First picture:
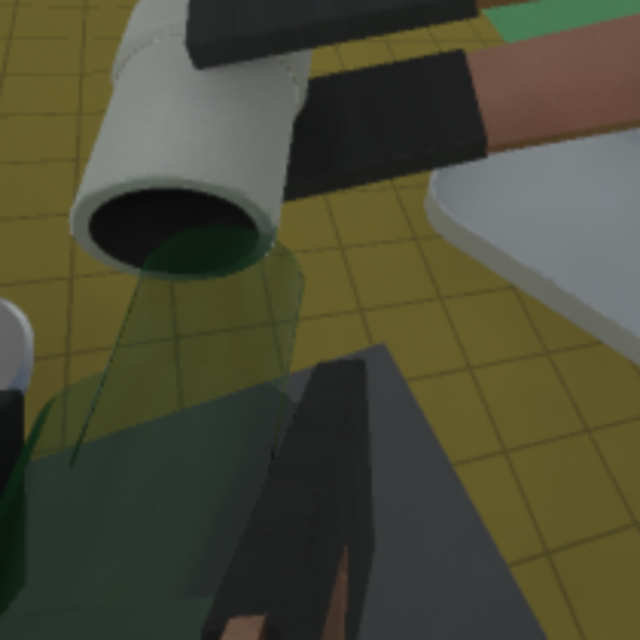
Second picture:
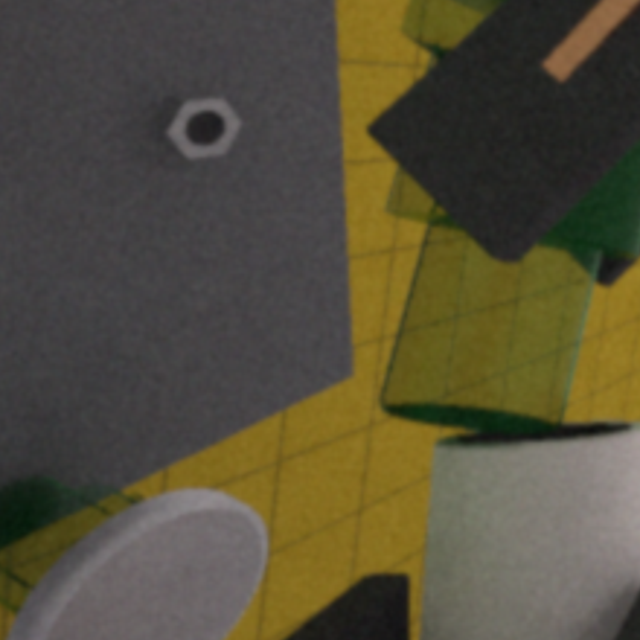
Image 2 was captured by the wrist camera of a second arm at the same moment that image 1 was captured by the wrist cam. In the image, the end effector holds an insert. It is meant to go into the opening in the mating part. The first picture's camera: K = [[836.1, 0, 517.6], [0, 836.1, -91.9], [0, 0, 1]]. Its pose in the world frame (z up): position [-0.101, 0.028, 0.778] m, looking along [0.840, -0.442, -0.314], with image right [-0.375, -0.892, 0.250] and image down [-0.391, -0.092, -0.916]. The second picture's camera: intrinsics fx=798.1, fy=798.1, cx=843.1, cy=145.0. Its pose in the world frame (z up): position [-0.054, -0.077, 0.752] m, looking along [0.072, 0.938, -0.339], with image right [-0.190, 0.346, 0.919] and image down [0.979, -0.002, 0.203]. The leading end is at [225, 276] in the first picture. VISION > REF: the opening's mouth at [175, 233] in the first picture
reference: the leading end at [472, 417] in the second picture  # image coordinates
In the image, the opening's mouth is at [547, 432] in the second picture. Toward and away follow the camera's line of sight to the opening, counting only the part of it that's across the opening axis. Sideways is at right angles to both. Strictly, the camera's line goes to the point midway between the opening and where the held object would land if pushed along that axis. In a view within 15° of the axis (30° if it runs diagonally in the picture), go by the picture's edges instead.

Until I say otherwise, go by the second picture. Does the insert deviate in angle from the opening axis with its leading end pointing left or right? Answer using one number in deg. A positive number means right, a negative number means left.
-10

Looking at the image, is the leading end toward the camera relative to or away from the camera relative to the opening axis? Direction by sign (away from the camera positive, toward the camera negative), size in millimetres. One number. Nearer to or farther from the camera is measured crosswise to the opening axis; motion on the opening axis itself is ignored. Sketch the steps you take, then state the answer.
The second picture: leading end at [472, 417], opening at [547, 432]
The first picture: leading end at [225, 276], opening at [175, 233]
Let g be the gap along the axis, d the offset away from the second picture's camera, and s the offset to the right in the second picture
s ≈ -9.8 mm
In the second picture it looks 2.6 mm out along the axis: 1.0 g + 0.09 d = 2.6
In the first picture it looks 8.5 mm across the axis (right is positive): -0.73 d - 0.68 s = 8.5
Solving: g = 2.8 mm, d = -2.5 mm
Final answer: -2.5
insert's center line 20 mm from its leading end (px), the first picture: [189, 409]
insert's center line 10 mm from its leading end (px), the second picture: [491, 342]
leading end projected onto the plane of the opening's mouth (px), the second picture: [471, 439]
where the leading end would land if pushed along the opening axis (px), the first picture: [229, 258]
